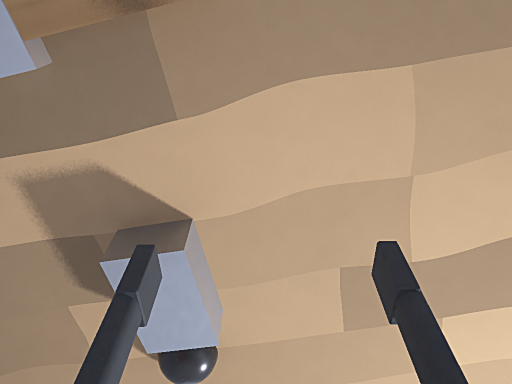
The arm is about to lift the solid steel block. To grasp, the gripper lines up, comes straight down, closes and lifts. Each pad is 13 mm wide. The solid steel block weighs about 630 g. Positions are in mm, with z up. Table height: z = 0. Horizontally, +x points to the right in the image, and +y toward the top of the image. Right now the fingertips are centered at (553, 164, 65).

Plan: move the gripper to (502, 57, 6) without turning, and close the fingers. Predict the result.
It slips out as the fingers close.
